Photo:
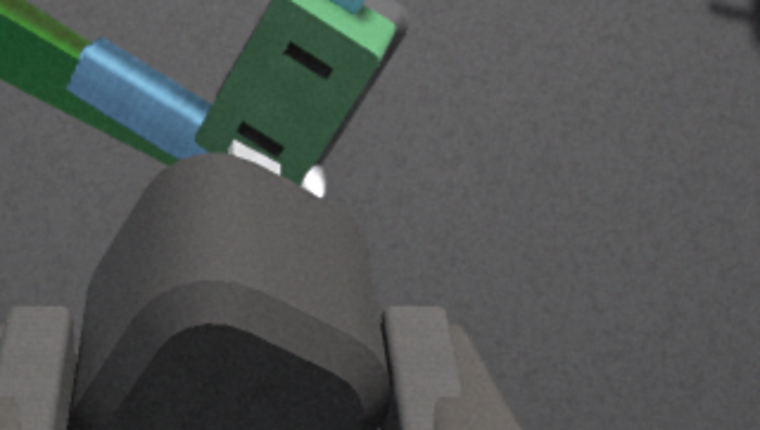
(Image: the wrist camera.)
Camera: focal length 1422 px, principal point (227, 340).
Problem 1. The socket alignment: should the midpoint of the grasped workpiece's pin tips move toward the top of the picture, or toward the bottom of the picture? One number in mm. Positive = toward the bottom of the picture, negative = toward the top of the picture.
-6.1

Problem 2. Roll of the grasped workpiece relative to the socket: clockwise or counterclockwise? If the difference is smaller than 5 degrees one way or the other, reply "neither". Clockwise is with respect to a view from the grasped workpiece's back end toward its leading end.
neither

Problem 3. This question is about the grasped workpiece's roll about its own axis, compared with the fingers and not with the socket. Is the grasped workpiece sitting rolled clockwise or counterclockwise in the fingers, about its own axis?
clockwise

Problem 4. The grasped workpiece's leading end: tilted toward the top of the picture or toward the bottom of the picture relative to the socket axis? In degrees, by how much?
9 degrees up

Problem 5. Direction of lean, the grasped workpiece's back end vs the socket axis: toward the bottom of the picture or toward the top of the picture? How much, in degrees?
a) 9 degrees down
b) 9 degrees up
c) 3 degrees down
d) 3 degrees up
a

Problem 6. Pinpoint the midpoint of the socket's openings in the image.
(284, 100)

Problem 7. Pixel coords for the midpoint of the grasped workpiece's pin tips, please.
(226, 196)

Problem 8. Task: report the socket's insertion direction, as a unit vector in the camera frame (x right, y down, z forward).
[0.22, -0.42, 0.88]

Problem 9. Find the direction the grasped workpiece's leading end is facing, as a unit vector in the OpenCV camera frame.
[0.00, -0.57, 0.82]

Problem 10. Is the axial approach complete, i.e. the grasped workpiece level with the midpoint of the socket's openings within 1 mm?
no

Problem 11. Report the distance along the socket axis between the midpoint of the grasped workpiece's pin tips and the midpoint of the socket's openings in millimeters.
21.1 mm

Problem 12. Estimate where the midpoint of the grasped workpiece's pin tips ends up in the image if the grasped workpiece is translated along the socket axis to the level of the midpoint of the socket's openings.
(262, 143)

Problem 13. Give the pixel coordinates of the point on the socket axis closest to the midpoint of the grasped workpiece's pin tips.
(250, 149)

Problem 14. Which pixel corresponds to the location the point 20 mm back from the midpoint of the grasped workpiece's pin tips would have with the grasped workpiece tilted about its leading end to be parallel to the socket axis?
(185, 258)
